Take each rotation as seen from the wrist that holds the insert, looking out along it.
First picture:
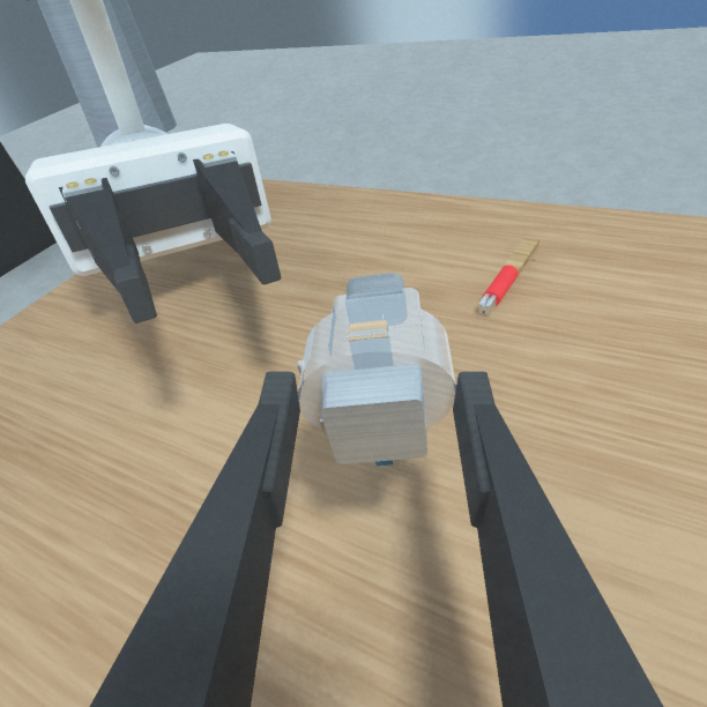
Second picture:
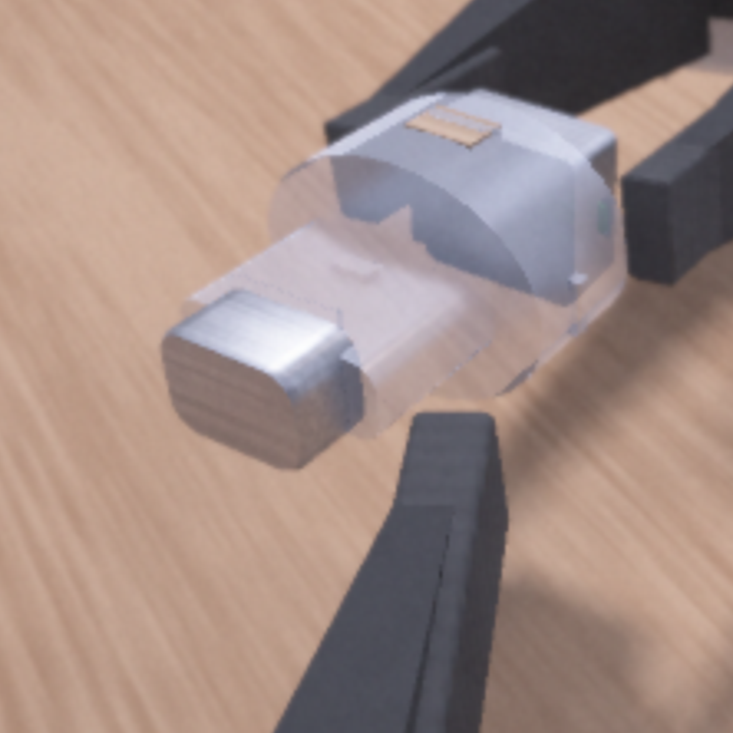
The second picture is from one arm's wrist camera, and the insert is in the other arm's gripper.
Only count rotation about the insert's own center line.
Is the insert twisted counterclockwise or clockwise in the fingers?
Counterclockwise
